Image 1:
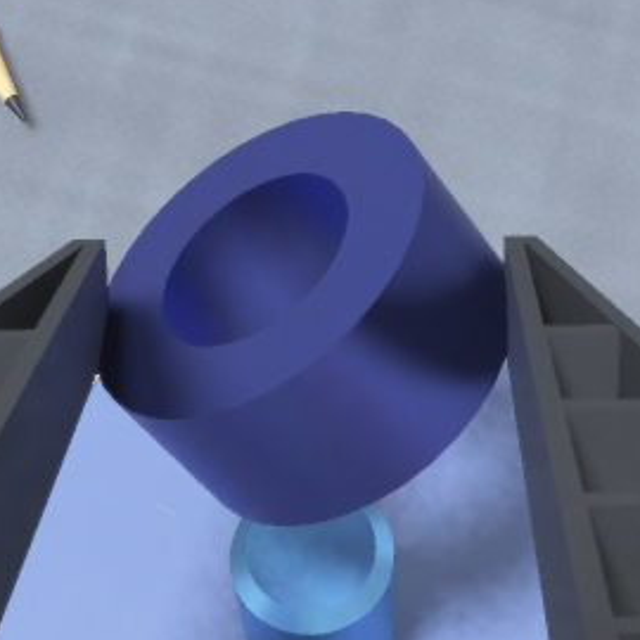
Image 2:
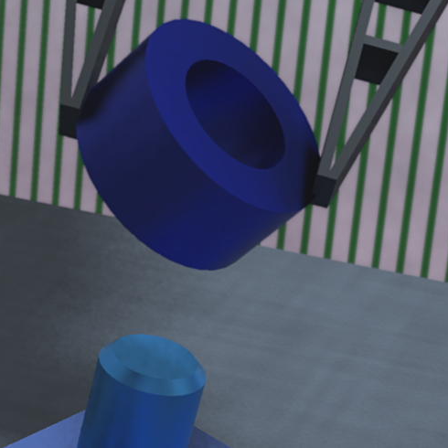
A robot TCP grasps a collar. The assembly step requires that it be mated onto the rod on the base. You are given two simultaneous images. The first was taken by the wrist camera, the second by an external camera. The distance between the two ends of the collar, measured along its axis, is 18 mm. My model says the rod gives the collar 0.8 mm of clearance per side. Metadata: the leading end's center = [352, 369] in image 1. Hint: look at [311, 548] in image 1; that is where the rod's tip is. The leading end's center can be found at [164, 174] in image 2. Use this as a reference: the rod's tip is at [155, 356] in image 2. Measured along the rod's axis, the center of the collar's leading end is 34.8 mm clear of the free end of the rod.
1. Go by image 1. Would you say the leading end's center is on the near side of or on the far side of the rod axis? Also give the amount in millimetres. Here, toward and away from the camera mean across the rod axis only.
far side, 4.0 mm
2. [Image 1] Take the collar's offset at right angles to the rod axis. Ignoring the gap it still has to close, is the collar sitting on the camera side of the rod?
No
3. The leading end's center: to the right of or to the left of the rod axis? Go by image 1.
right
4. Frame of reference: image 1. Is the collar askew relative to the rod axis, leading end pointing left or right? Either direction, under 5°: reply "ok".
right
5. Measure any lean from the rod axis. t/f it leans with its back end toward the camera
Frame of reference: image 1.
false
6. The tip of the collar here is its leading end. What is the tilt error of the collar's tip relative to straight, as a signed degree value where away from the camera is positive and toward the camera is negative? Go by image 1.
-18°
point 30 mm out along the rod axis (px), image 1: [297, 433]
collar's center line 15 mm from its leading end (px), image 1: [268, 275]
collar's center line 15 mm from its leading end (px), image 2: [225, 123]
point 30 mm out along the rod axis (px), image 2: [195, 199]
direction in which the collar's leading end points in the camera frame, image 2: [-0.63, 0.53, 0.56]
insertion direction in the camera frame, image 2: [-0.22, 0.89, 0.39]
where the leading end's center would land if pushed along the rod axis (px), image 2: [119, 359]
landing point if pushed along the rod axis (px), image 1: [360, 511]
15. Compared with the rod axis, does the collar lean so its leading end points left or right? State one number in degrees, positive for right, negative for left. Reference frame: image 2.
-29
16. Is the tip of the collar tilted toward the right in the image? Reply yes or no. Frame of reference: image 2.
no
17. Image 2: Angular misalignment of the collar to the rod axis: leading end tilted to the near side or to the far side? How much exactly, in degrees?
far side, 17°
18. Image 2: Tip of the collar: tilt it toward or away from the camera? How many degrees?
Toward, 17°
